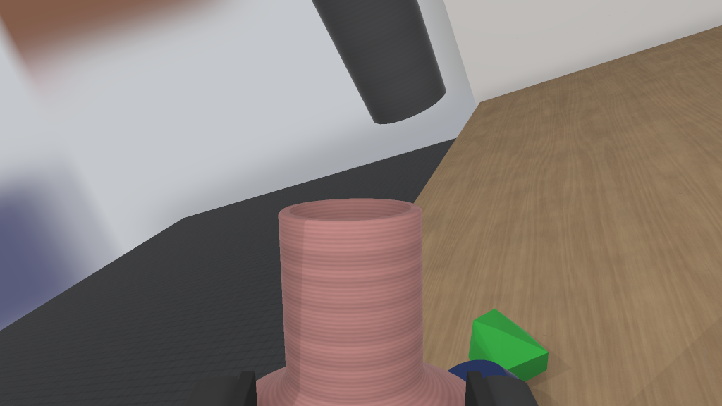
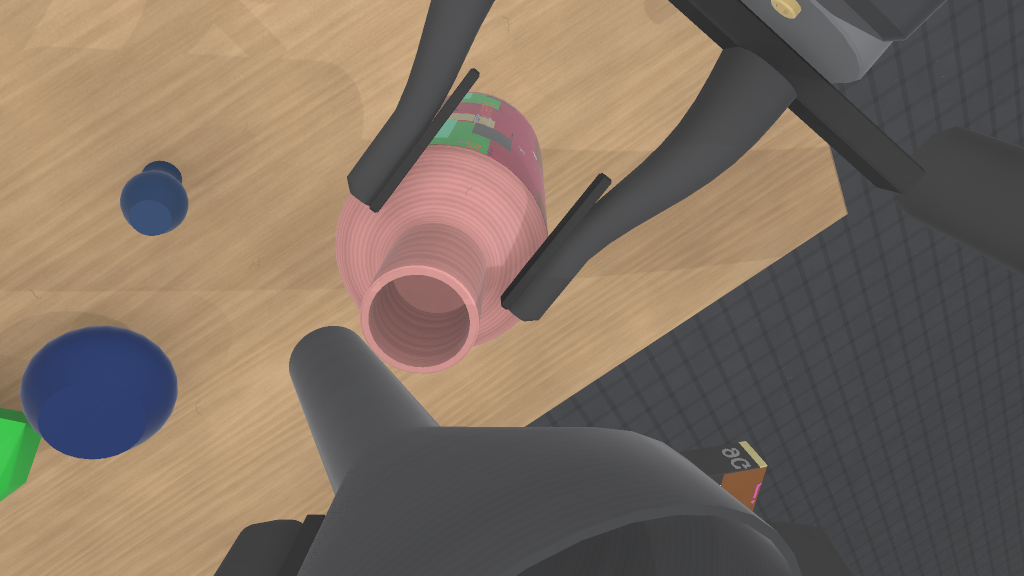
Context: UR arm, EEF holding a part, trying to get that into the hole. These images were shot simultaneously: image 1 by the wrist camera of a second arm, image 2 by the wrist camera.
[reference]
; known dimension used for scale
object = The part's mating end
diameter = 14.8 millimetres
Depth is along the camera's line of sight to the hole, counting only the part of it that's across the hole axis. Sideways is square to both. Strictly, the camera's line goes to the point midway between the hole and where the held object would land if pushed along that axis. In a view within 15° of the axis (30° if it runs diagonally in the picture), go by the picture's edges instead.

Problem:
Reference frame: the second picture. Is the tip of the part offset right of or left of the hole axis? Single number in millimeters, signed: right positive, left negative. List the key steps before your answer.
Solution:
Tip at (328, 361), hole at (419, 322)
Gap along the axis ≈ 14.5 mm
Pushed straight in, it lands at (350, 321)
Its miss has a component of 62.8 px left
Scale that way ≈ 5.96 px/mm
Offset = 62.8 / 5.96 = 10.5 mm
So: -10.5
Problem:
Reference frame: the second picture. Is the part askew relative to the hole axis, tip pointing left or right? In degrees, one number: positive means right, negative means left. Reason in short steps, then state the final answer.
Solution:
Tip at (328, 361)
30 mm back along its center line: (395, 470)
If it were straight, that would be at (260, 488)
The difference has a component of 117.3 px right
At about 8.8 px/mm, that's 117.3 / 8.8 = 13.3 mm
Its back end leans asin(13.3 / 30) = 26° that way, so its tip points left
So: -26
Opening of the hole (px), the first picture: (350, 208)
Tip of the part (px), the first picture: (408, 104)
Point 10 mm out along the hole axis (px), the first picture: (348, 137)
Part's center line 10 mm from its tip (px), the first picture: (383, 42)
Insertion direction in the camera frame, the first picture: [0.02, 0.99, 0.15]
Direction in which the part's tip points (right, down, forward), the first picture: [0.41, 0.81, 0.42]
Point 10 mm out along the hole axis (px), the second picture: (410, 349)
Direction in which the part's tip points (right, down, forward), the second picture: [-0.47, -0.34, 0.82]
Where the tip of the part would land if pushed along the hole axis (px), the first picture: (409, 199)
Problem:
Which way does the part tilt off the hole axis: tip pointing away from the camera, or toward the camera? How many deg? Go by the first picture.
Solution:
Away, 19 degrees
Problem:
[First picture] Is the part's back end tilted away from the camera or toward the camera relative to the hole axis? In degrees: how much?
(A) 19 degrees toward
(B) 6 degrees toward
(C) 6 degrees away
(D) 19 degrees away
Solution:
A
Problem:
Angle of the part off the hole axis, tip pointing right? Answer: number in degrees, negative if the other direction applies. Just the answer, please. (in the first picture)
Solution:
22
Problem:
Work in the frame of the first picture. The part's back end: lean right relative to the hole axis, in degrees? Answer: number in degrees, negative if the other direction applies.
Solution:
-22
